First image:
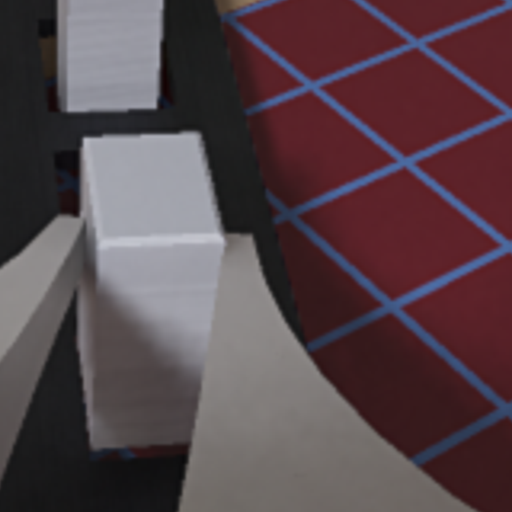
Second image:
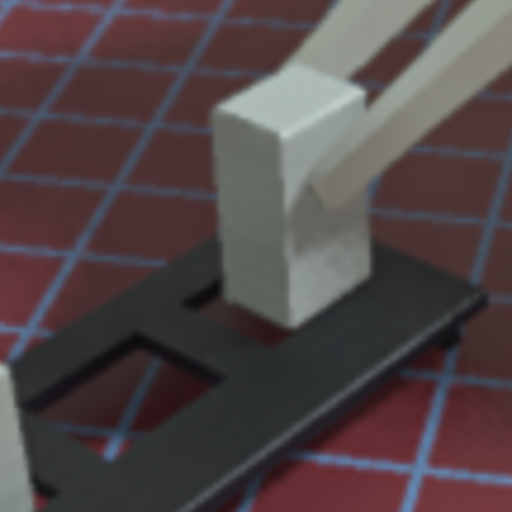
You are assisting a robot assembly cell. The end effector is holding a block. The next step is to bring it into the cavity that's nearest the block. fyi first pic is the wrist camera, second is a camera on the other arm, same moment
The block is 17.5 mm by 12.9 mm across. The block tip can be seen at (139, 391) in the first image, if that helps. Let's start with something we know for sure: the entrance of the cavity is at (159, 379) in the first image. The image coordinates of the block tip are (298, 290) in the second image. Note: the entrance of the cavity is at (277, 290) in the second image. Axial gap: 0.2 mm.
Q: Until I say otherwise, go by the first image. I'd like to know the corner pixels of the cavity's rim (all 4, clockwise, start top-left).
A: (72, 315), (222, 306), (254, 449), (90, 461)
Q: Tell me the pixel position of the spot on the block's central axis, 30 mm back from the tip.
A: (151, 194)
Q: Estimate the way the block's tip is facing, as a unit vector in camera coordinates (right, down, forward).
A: [-0.06, 0.78, 0.62]
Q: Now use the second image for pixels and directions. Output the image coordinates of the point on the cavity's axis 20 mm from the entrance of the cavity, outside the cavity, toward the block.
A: (270, 172)
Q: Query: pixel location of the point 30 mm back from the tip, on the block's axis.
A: (289, 107)
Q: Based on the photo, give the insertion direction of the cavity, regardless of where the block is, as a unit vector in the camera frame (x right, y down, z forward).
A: [0.02, 0.75, 0.66]
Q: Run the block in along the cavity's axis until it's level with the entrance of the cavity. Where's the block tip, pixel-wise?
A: (298, 291)
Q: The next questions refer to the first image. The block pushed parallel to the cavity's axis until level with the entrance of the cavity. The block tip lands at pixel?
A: (139, 392)
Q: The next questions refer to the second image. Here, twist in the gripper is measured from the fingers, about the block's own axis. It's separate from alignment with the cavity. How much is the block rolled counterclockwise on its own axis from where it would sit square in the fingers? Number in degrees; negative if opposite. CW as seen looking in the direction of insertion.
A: 13
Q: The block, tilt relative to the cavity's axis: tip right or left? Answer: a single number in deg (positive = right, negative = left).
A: 0
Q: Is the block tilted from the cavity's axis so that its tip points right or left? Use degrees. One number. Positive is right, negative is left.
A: 0
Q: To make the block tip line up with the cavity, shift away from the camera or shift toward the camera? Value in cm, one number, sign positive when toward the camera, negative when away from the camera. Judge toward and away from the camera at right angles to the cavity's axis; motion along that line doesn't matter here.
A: -0.05
